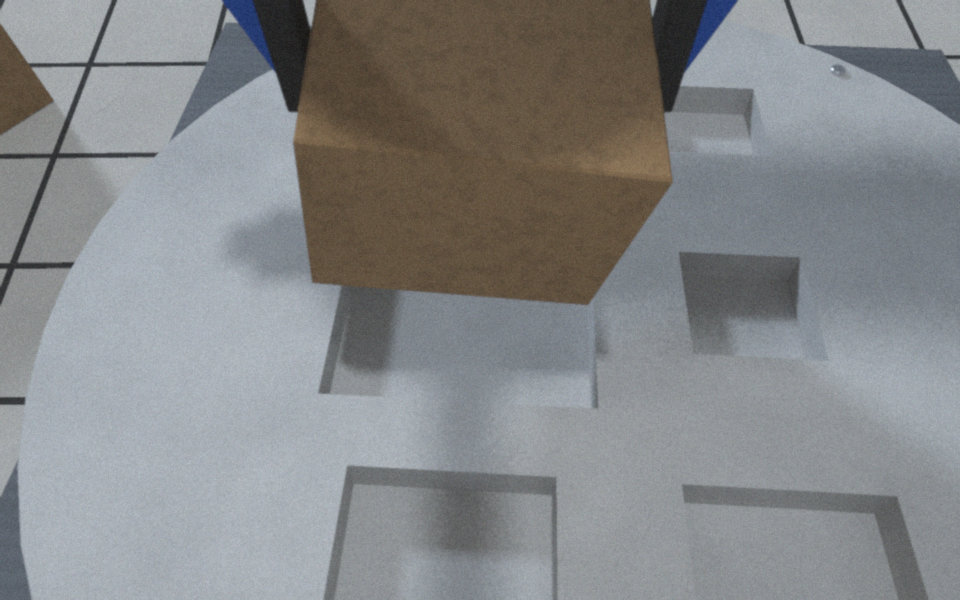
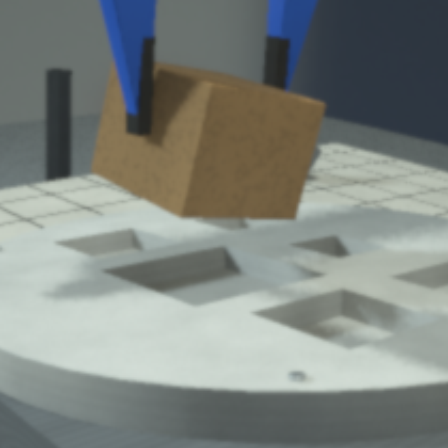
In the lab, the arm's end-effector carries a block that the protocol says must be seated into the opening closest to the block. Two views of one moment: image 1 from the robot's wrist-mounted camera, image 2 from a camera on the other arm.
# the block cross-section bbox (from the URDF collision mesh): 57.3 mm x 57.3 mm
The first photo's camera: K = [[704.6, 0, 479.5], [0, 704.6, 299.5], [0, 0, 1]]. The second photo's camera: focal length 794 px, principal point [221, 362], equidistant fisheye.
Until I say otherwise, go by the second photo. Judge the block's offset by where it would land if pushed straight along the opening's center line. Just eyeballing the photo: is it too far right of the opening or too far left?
It's too far left.

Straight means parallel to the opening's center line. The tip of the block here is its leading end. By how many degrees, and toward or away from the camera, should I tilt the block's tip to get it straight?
3 degrees, toward the camera.

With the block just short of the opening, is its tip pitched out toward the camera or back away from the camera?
Back away from the camera

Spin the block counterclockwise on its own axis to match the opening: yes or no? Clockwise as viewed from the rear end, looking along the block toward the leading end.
No

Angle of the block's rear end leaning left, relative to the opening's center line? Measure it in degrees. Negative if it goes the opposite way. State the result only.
-13

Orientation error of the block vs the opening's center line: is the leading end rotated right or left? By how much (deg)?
Left, 13°

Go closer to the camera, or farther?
Closer.
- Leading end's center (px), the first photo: [457, 180]
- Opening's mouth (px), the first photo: [466, 289]
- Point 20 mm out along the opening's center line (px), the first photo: [466, 236]
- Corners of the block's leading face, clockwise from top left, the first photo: [340, 68], [575, 96], [587, 306], [312, 284]
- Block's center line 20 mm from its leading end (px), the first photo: [469, 123]
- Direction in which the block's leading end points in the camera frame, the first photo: [-0.15, 0.42, 0.89]
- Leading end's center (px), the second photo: [192, 195]
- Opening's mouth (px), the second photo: [211, 272]
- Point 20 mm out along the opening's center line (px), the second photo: [211, 221]
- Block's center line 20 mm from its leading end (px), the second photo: [204, 145]
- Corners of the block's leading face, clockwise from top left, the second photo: [90, 172], [201, 177], [295, 220], [181, 219]
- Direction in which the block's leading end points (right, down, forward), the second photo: [-0.22, 0.89, 0.40]
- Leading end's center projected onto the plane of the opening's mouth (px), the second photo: [194, 269]
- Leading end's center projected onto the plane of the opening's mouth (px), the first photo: [459, 263]
